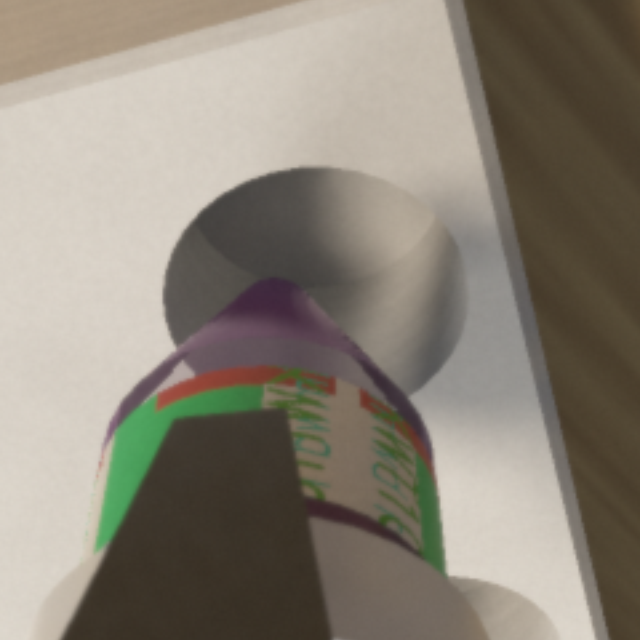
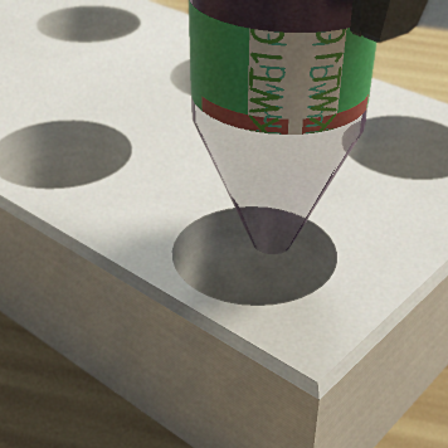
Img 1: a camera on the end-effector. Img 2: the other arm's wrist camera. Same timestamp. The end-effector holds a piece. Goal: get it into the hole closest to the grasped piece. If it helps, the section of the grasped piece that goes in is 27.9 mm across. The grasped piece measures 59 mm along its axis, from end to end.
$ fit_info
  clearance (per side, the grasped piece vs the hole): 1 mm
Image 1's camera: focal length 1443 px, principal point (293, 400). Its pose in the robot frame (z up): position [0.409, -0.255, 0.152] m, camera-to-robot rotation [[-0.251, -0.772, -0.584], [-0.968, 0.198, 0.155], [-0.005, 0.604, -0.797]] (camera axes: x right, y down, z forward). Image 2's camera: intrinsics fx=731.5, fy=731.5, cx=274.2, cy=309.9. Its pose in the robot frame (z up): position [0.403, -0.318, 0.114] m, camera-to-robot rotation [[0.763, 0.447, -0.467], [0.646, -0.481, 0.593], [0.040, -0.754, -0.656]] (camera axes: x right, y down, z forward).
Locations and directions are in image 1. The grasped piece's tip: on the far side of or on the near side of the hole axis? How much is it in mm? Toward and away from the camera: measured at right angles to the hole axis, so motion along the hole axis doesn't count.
0.4 mm to the far side

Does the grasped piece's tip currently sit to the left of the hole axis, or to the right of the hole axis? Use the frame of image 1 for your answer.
left

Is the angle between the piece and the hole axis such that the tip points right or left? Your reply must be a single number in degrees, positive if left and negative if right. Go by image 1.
-0.5

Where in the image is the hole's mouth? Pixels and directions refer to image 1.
(315, 303)

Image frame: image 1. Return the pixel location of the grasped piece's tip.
(275, 308)

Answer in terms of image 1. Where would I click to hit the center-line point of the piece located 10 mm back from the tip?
(272, 368)

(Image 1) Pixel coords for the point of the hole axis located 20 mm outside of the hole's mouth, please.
(317, 430)

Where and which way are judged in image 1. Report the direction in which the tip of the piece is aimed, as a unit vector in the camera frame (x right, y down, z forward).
[0.01, -0.60, 0.80]

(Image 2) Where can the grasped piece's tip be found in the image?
(271, 243)

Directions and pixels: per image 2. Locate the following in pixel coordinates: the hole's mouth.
(255, 251)

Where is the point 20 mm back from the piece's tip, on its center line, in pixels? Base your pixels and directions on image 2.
(277, 144)

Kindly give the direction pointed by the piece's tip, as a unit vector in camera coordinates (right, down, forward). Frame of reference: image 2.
[-0.05, 0.76, 0.65]

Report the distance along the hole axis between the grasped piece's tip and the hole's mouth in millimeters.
0.2 mm

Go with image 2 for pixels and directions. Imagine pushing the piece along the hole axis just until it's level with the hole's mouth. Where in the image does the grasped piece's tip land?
(271, 243)

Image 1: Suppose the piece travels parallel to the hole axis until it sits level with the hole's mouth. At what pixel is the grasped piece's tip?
(275, 307)
